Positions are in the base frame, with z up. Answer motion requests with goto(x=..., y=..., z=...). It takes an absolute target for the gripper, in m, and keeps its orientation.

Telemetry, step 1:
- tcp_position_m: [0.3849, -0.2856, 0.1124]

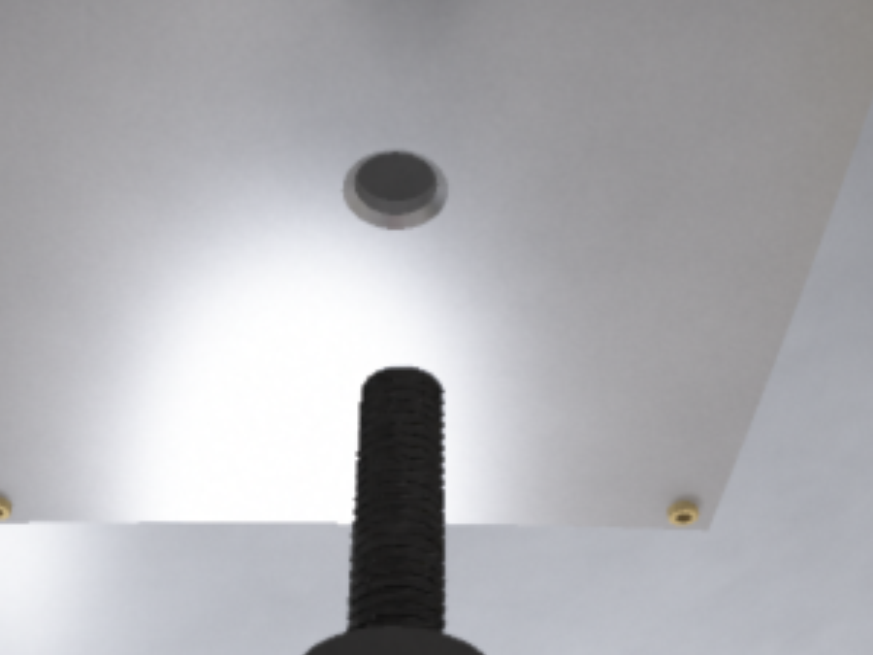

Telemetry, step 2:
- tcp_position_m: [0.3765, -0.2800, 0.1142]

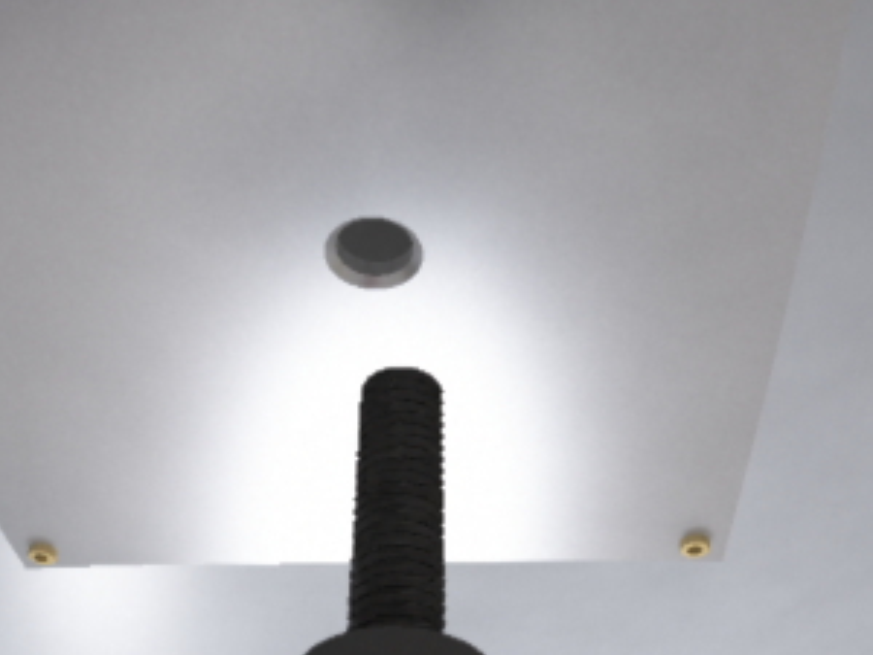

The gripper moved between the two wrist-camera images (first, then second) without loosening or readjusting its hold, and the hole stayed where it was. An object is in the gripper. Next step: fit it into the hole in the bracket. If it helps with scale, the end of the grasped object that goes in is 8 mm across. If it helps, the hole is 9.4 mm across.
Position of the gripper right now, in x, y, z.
[0.3765, -0.2800, 0.1142]
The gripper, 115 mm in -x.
goto(x=0.2615, y=-0.2800, z=0.1142)
